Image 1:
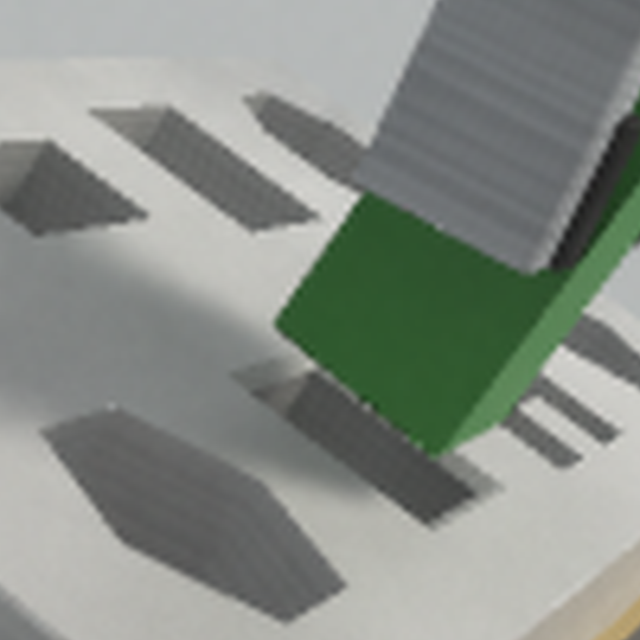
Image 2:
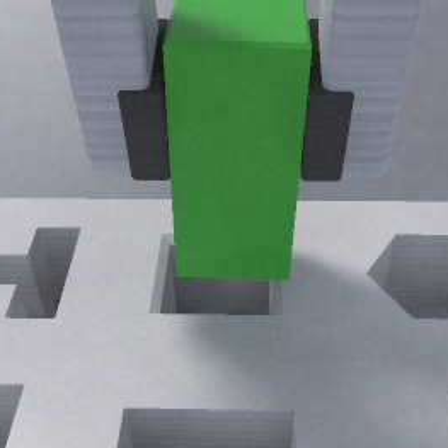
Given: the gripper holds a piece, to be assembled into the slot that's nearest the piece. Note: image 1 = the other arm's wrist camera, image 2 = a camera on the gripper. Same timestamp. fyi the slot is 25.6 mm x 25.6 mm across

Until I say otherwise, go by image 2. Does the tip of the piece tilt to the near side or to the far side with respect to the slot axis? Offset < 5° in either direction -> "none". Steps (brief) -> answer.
If it were straight, the piece would be seen about 53° from end-on
It's seen about 55° from end-on
Its tail end leans 55 - 53 = 2° to the far side, so its tip points to the near side
Answer: none

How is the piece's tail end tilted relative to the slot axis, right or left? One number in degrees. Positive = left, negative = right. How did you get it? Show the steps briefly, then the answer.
Tip at (234,248)
30 mm back along its center line: (236,115)
If it were straight, that would be at (233,118)
The difference has a component of 4.0 px right
At about 5.24 px/mm, that's 4.0 / 5.24 = 0.8 mm
Its tail end leans asin(0.8 / 30) = 2° that way, so its tip points left
Answer: -2

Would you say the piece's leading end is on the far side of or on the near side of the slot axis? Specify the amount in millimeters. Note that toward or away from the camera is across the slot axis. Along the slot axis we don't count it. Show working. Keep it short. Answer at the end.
Image 2: tip at (234,248), slot at (218,271)
Image 1: tip at (387,379), slot at (370,433)
Let g be the gap along the axis, d the offset away from image 2's camera, and s the offset to the right in image 2
s ≈ 3.8 mm
In image 2 it looks 5.0 mm out along the axis: 0.78 g + 0.63 d - 0.01 s = 5.0
In image 1 it looks -1.9 mm across the axis (right is positive): 0.99 d - 0.14 s = -1.9
Solving: g = 7.6 mm, d = -1.4 mm
Answer: near side, 1.4 mm

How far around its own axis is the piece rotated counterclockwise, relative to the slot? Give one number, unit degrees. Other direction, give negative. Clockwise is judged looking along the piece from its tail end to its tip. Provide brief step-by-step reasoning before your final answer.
Across its tip, its midline runs from (184,246) to (283,249)
Matched to the slot, that would run from (184,246) to (283,249)
So it's rolled about 0°
Answer: 0
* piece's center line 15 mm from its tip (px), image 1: (460,277)
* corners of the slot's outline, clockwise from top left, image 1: (245,382), (322,356), (488,480), (423,518)
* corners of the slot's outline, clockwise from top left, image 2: (169,238), (271,239), (272,309), (158,307)
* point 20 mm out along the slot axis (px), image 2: (215,196)
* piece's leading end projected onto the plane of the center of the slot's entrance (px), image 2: (234,275)
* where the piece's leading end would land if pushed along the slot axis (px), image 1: (352,432)
